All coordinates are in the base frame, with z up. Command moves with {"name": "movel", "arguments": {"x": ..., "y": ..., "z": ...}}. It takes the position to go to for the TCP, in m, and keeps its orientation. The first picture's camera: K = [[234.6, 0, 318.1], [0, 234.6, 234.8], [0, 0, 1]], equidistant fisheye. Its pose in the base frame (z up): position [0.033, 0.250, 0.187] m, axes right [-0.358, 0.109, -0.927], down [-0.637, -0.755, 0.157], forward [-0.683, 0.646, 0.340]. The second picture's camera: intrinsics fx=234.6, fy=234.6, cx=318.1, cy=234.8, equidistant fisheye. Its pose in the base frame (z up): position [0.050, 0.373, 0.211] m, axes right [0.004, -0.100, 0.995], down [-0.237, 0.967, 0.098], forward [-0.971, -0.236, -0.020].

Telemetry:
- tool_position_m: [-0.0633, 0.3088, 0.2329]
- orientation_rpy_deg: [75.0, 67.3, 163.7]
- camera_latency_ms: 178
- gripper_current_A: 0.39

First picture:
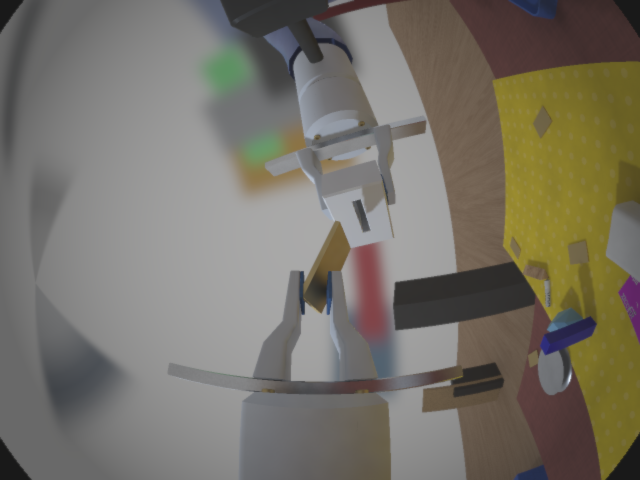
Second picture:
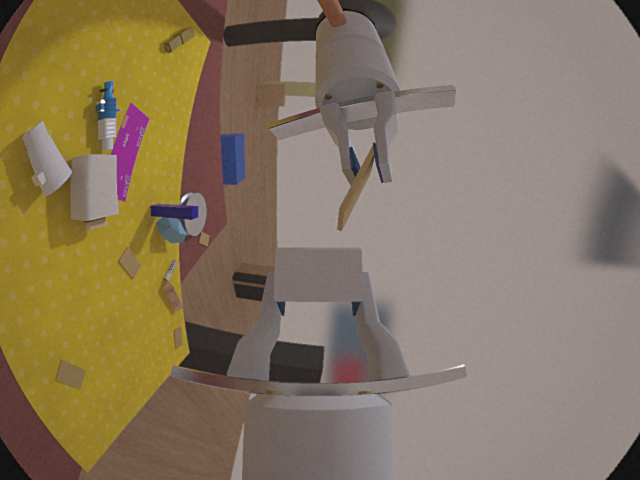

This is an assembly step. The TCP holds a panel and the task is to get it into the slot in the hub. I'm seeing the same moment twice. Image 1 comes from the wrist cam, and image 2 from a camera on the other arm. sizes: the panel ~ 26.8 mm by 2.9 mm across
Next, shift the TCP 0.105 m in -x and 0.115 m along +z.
{"name": "movel", "arguments": {"x": -0.1683, "y": 0.3088, "z": 0.3479}}
